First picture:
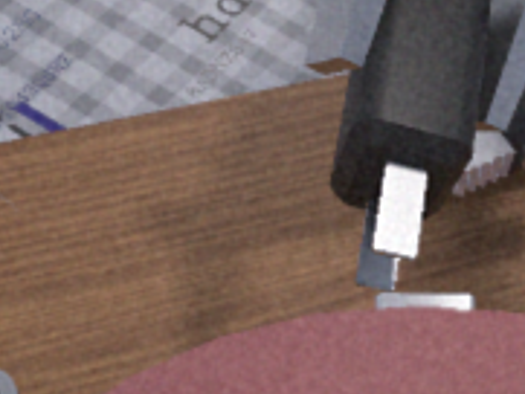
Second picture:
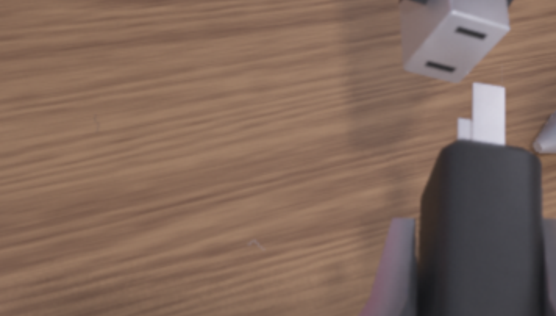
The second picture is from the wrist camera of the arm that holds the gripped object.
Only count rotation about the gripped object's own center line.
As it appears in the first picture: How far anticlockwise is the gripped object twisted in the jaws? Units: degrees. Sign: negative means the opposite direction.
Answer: 14
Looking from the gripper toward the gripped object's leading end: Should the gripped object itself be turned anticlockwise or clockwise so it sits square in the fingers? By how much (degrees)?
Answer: Anticlockwise, 14°
